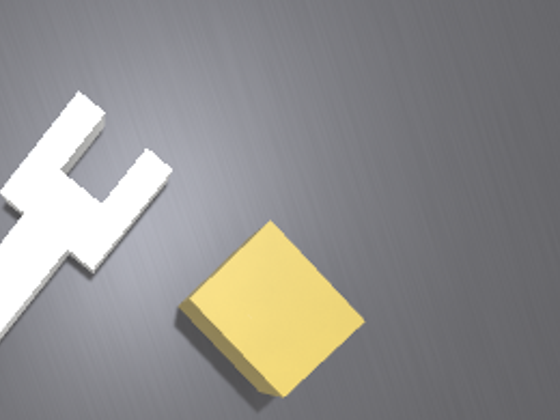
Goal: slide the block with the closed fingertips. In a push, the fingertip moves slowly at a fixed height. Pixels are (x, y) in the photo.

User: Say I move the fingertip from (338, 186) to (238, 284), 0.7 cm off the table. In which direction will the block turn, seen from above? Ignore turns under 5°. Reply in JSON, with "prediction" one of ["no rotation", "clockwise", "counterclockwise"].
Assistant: {"prediction": "counterclockwise"}
